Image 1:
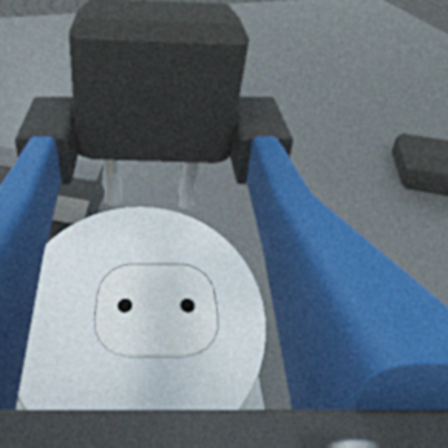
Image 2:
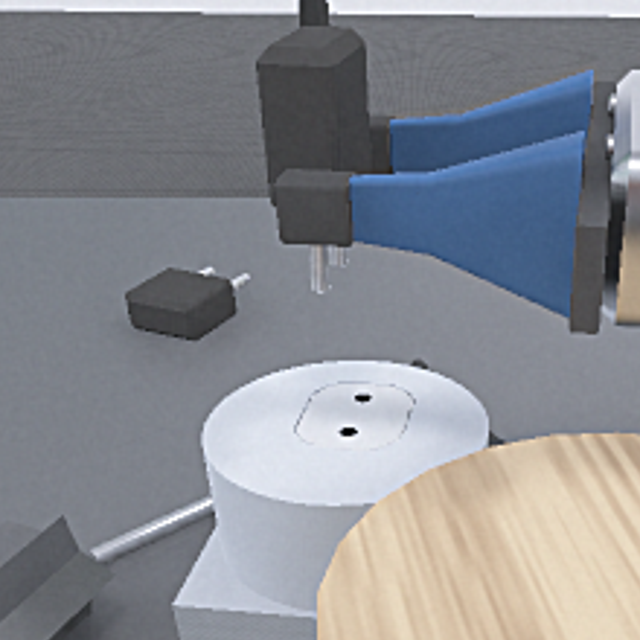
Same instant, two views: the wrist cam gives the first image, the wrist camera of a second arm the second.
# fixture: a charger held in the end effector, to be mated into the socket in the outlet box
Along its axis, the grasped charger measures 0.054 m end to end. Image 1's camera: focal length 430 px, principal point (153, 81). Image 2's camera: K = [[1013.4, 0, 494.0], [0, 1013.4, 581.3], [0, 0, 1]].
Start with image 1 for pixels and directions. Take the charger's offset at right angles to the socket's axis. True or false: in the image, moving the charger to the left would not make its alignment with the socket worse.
False
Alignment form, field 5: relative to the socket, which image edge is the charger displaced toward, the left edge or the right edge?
Left edge
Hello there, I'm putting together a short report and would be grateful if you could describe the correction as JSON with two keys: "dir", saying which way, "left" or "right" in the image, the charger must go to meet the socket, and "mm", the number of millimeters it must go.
{"dir": "right", "mm": 1.8}
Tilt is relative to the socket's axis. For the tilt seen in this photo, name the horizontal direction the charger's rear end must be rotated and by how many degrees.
Left, 2.5°
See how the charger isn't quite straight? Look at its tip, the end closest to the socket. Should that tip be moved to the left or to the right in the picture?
Right
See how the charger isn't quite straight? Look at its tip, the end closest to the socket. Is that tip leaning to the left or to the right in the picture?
Left
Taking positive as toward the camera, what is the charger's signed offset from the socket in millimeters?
-3.6 mm
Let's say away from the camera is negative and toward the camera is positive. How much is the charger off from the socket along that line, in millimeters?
-3.6 mm
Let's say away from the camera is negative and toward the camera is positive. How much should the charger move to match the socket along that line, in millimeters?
+3.6 mm
